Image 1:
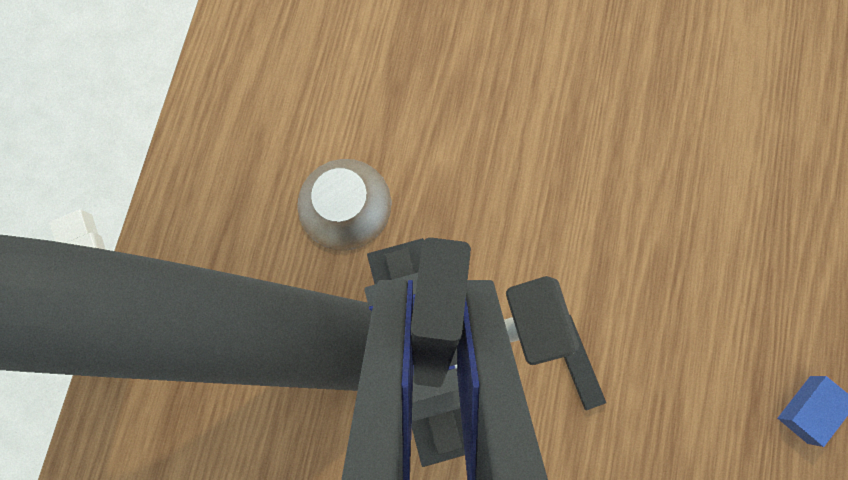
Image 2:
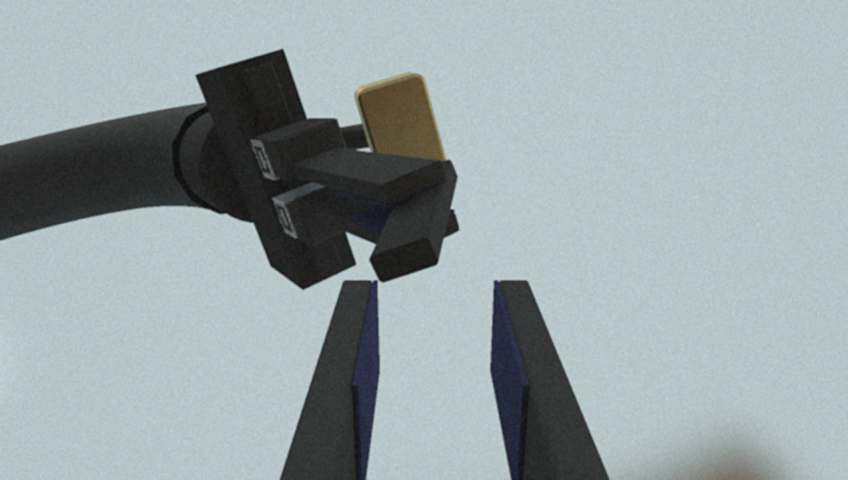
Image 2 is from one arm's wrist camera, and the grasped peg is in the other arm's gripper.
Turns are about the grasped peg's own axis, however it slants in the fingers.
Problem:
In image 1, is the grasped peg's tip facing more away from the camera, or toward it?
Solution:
away
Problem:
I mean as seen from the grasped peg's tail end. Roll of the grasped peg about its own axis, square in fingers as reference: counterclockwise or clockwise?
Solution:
clockwise
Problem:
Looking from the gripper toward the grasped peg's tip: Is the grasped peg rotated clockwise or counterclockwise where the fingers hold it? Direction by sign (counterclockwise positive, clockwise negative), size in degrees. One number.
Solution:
-7.3
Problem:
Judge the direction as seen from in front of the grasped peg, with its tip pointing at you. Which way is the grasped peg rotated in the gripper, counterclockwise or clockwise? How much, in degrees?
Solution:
7.3 deg counterclockwise
